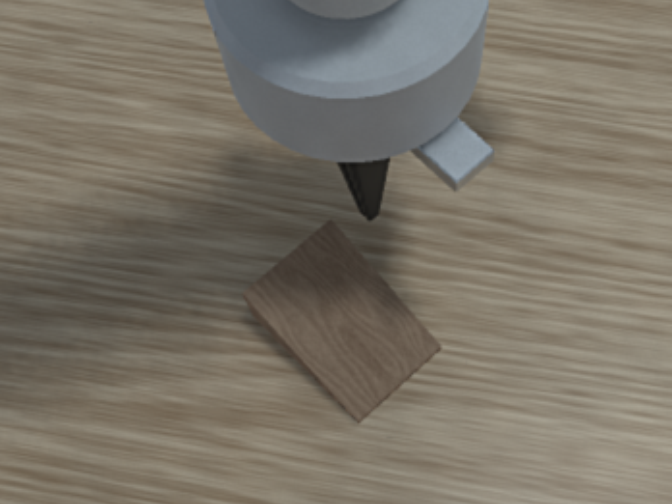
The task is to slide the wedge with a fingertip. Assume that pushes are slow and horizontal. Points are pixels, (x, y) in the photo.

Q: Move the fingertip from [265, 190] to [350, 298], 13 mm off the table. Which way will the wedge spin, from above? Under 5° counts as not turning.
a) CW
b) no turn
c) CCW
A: a
